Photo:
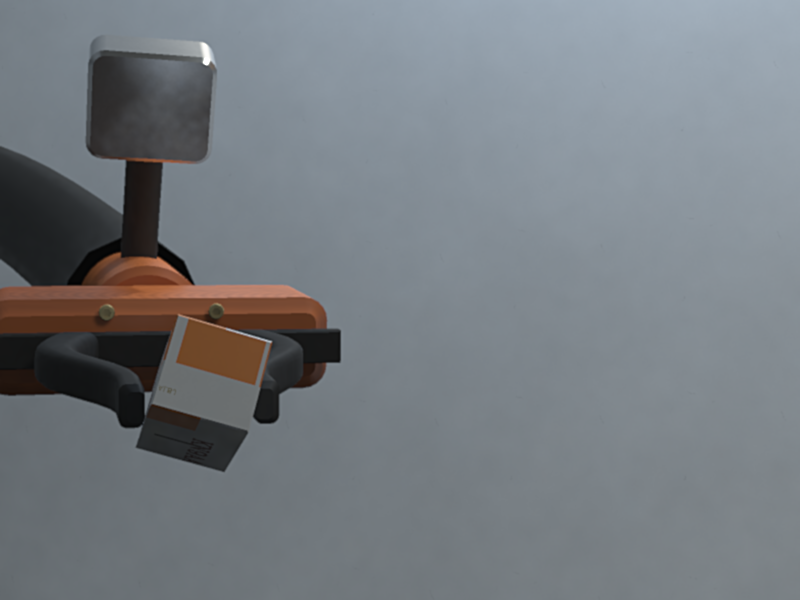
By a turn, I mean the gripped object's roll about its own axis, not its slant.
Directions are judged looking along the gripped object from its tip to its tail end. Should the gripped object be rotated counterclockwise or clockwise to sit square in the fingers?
counterclockwise
